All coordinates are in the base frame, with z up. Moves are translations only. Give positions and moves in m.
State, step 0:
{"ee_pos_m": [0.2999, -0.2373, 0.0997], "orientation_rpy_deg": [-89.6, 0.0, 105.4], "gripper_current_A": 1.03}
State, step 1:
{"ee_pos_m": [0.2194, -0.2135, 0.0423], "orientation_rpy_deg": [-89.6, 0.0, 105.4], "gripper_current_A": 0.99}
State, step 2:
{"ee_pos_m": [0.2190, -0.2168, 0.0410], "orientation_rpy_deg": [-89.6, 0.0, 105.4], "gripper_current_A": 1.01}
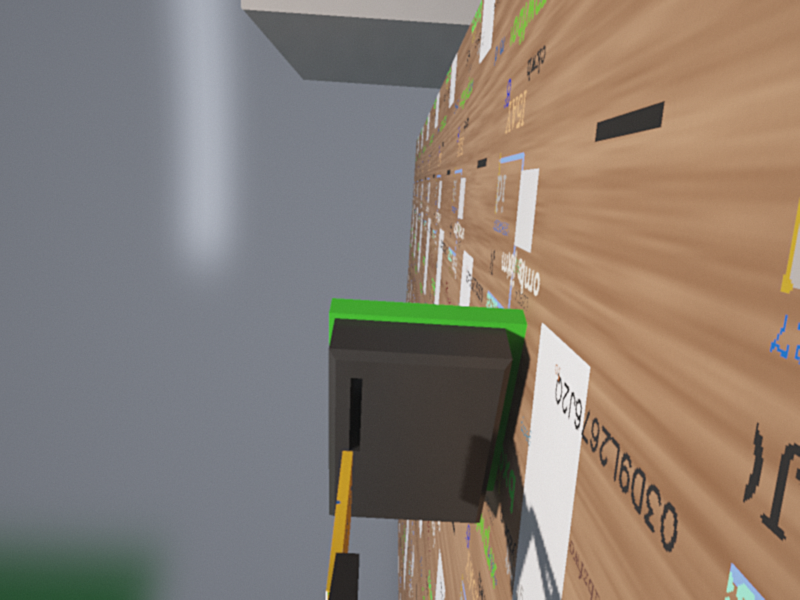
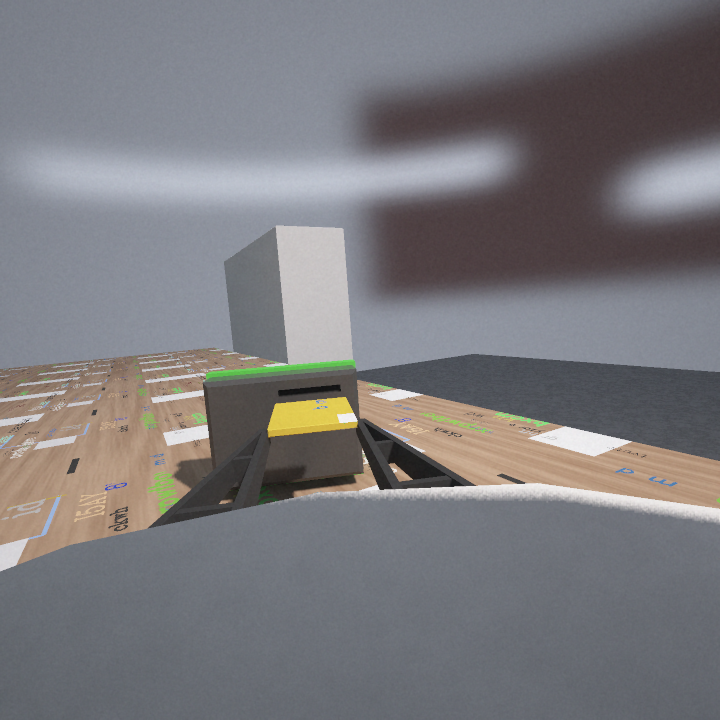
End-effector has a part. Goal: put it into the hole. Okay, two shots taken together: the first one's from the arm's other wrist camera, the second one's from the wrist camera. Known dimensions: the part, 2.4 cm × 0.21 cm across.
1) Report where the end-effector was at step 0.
[0.2999, -0.2373, 0.0997]
